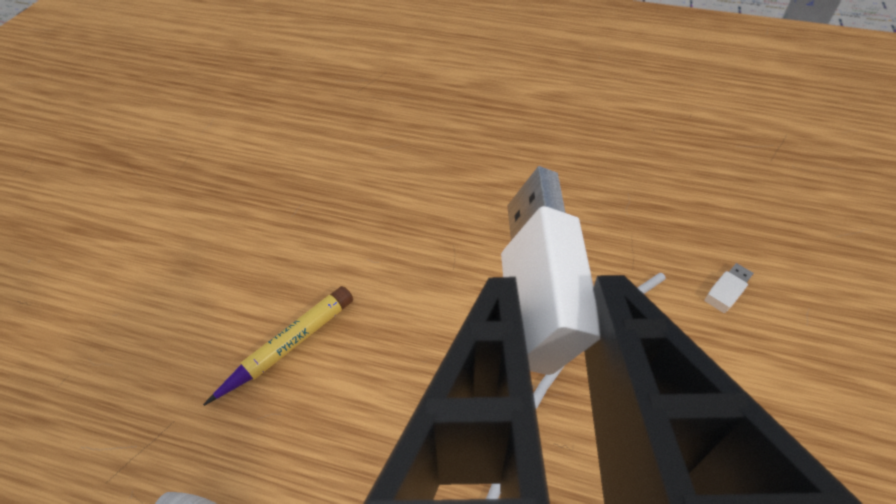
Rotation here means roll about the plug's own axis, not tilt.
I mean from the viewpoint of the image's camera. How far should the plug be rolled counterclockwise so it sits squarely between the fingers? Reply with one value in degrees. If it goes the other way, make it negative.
26
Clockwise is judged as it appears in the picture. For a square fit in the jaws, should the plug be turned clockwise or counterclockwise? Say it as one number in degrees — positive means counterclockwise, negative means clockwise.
26
